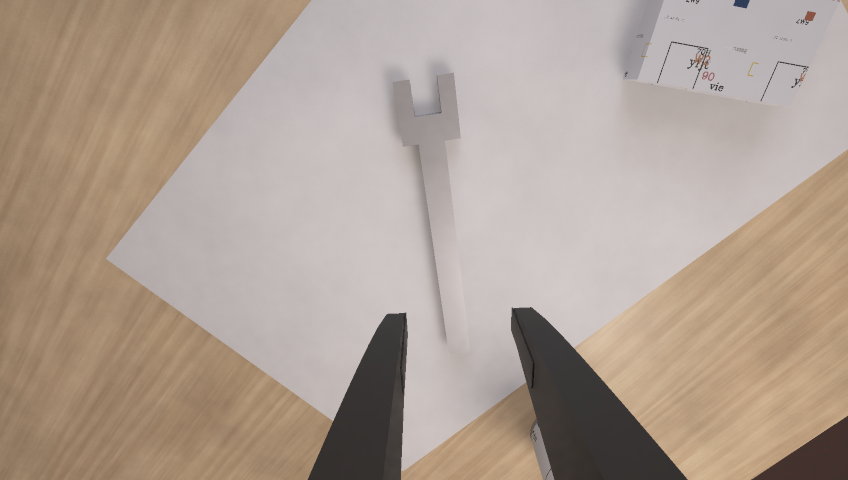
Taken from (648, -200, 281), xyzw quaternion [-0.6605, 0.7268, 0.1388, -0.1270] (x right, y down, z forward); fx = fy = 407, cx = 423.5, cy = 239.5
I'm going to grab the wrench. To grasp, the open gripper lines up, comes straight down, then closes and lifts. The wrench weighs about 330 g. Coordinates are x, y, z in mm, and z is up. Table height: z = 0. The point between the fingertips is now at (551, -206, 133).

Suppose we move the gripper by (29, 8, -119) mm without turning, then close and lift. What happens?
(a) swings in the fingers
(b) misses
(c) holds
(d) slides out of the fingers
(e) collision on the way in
b

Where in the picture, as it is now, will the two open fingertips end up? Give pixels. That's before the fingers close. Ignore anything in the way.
(396, 188) and (462, 185)
